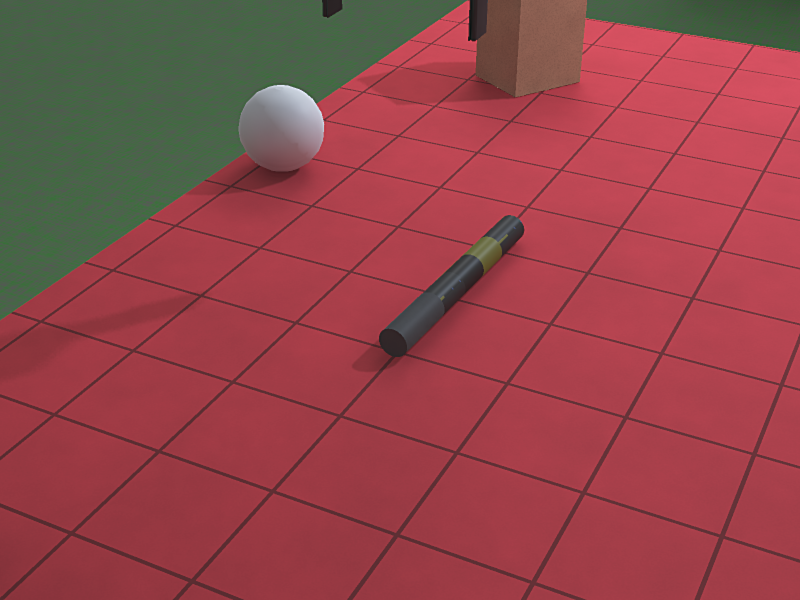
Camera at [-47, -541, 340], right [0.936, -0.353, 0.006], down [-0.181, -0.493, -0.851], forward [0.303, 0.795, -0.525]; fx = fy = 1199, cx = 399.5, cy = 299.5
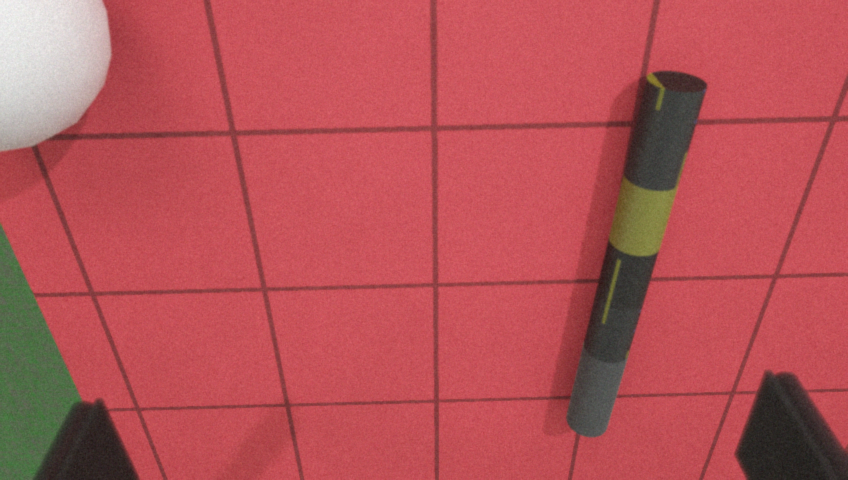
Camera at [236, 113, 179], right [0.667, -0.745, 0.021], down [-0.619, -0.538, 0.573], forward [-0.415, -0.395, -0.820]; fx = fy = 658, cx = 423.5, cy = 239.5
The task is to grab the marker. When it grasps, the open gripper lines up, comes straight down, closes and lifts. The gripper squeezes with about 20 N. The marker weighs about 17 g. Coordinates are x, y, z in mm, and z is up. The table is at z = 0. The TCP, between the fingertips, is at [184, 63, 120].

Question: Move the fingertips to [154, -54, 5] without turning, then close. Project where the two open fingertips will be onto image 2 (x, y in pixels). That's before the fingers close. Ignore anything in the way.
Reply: [489, 356] and [720, 346]

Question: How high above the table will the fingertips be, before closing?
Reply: 5 mm

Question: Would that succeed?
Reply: Yes.
